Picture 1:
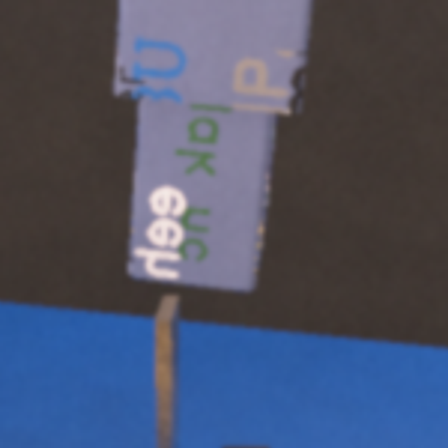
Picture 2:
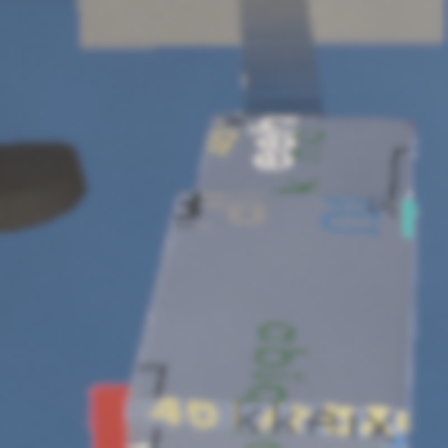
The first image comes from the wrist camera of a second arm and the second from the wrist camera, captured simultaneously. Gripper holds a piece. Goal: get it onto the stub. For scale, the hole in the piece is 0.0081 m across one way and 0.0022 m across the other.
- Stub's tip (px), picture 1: [167, 307]
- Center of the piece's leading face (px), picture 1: [199, 246]
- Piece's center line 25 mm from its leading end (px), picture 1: [219, 22]
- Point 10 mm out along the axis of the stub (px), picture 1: [166, 219]
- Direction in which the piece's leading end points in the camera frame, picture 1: [-0.04, 0.90, 0.43]
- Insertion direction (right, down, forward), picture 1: [0.03, 0.95, 0.31]
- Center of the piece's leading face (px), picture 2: [311, 178]
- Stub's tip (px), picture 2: [284, 121]
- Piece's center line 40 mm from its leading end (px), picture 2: [278, 418]
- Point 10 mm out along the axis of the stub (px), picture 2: [288, 161]
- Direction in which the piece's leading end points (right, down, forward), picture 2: [0.10, -0.56, 0.82]
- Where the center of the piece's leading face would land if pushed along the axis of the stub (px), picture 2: [308, 152]
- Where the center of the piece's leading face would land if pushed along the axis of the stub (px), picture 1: [199, 301]

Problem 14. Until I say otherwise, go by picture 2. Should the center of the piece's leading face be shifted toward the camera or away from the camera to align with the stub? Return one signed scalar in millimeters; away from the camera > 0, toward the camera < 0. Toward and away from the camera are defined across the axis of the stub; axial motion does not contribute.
-3.5

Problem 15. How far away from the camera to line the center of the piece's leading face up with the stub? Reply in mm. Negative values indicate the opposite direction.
-3.5

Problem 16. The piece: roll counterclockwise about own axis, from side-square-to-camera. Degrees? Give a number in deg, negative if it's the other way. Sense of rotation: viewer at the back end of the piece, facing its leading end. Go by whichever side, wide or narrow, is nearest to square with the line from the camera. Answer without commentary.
7

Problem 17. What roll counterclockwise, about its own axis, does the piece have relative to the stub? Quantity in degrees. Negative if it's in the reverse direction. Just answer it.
0

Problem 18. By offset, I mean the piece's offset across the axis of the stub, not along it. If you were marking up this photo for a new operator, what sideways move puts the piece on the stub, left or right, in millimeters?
Left, 2.0 mm

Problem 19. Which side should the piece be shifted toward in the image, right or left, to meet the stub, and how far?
Left, 2.0 mm

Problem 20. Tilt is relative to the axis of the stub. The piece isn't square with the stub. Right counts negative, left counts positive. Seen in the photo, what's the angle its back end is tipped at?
7°
